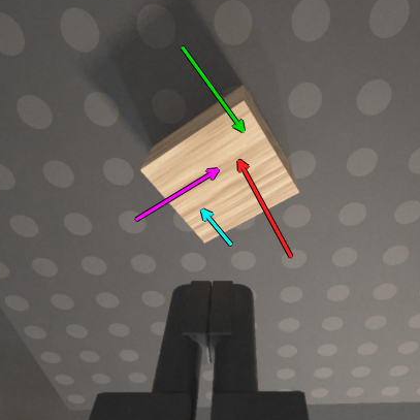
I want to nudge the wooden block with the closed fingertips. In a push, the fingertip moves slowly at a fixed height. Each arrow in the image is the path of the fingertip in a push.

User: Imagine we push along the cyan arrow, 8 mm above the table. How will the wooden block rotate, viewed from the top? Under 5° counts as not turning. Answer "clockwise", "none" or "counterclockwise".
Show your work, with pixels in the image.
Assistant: The push goes from (230, 244) to (202, 210).
In the image, it goes mostly up.
The center of mass is at (222, 168). Projected to the push's height, it's at (223, 162).
The push's line passes left of the center of mass.
Pushing up, left of the center of mass, turns it clockwise.
Answer: clockwise
